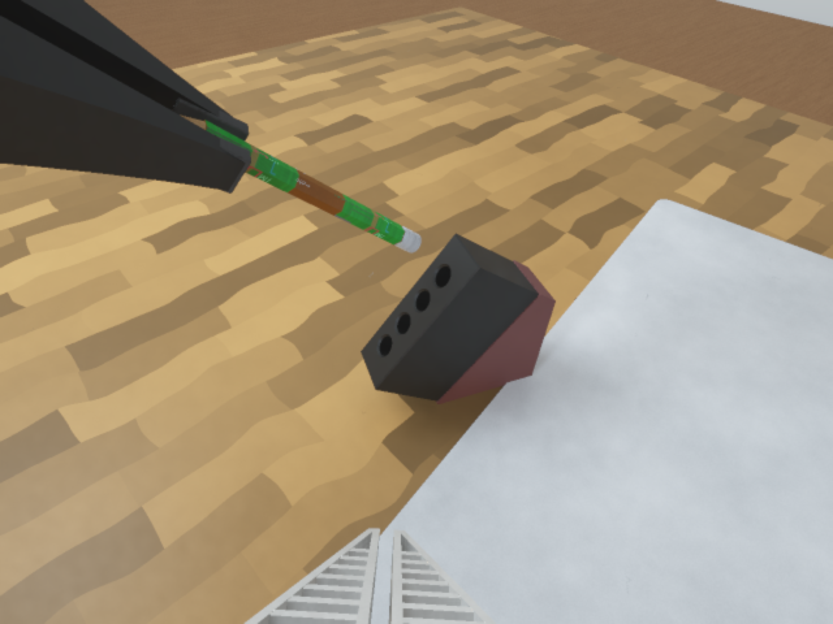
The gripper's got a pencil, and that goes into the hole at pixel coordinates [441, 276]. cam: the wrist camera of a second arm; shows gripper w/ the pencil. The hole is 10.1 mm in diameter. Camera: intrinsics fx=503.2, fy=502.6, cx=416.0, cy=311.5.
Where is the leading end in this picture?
(414, 244)
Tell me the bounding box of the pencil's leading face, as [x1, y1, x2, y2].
[408, 236, 420, 251]
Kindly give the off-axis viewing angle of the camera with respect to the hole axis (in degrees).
49
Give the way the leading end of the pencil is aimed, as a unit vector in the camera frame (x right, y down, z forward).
[0.65, 0.24, 0.73]
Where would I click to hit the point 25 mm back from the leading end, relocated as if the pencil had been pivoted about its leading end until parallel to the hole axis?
(370, 224)
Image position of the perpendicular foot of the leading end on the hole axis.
(414, 265)
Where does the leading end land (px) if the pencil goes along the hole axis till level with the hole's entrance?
(441, 255)
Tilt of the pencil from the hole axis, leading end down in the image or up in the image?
down
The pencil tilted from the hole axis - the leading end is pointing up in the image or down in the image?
down
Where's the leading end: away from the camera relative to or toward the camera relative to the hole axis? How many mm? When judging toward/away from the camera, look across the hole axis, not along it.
5.9 mm away
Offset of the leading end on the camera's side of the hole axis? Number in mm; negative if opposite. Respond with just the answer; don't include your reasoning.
-5.9
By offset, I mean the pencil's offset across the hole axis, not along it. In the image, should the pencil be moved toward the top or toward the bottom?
Bottom
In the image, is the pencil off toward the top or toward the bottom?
Top
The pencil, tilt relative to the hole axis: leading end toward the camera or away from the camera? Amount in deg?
7° away
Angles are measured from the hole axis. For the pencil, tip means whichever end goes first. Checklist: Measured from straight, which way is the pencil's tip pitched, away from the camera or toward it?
The tip is pitched 7° away from the camera.
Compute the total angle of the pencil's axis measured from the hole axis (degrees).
7
